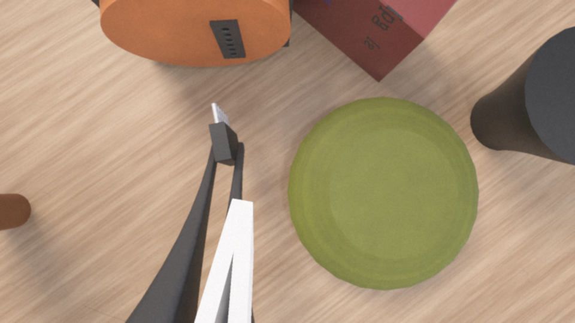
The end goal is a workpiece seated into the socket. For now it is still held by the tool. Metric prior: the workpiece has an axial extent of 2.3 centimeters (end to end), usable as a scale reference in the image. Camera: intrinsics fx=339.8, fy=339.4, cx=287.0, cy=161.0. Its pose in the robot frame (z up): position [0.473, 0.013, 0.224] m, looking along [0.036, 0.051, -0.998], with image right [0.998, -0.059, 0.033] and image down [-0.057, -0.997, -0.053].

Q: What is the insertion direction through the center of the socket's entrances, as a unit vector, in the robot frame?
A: [-0.01, 1.00, 0.00]

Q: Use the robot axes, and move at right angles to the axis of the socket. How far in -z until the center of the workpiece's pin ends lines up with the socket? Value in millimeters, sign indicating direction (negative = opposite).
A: -3

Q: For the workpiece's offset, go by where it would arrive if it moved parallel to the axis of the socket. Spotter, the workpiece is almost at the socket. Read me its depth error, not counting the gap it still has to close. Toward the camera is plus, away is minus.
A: -3 mm

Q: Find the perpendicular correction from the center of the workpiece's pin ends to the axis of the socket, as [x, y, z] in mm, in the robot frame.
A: [6.0, 0.1, 2.6]

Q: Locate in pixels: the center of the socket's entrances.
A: [230, 43]

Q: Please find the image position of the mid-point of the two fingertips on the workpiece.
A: [229, 144]

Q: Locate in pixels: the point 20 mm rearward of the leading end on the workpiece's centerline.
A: [229, 157]

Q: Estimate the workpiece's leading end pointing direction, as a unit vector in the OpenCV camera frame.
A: [-0.20, -0.98, 0.06]

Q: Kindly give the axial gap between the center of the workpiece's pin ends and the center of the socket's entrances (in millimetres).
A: 28 mm

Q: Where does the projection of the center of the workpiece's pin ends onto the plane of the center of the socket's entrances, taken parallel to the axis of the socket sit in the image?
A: [216, 46]
